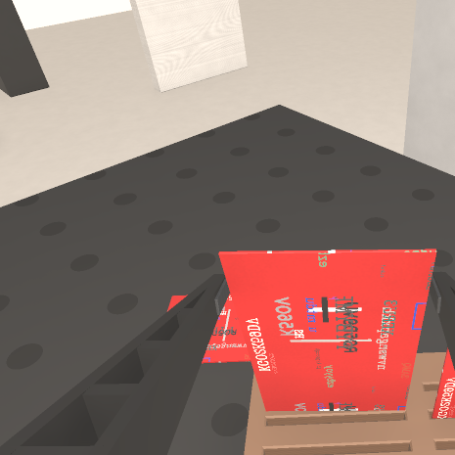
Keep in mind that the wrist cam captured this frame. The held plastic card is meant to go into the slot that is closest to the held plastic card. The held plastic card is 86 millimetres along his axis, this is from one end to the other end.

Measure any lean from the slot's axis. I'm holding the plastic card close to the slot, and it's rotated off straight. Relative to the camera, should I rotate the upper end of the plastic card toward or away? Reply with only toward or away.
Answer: away
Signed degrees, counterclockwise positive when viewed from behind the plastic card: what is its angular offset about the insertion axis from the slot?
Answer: -2
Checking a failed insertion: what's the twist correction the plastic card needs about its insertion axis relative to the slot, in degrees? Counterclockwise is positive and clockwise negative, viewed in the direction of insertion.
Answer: 2°
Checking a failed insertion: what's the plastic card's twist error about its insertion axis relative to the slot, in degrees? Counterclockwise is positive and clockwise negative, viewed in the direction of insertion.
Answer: -2°
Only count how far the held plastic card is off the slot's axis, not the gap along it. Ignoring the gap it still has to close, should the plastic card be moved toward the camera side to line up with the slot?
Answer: No
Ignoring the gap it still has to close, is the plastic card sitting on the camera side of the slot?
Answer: Yes
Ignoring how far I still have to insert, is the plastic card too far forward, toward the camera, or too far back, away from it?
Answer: It's too far forward.
